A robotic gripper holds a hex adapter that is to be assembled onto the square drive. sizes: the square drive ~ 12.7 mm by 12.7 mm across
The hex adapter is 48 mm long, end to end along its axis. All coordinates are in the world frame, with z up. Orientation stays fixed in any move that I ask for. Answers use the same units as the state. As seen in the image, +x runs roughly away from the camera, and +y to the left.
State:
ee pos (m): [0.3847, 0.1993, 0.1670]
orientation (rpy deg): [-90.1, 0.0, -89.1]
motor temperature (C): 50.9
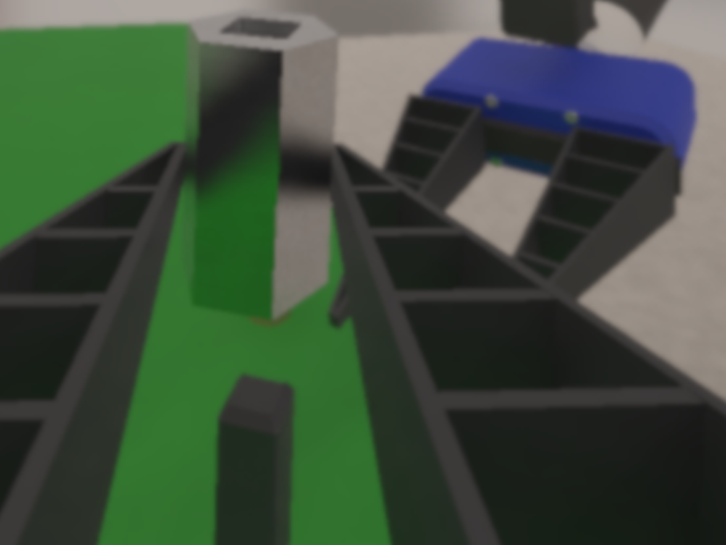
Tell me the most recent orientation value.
[-90.1, 0.0, -89.1]
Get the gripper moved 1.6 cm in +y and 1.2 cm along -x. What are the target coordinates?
[0.3727, 0.2153, 0.1670]
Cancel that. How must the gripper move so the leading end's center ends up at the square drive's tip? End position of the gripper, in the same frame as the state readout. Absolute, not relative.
[0.3893, 0.1977, 0.1390]
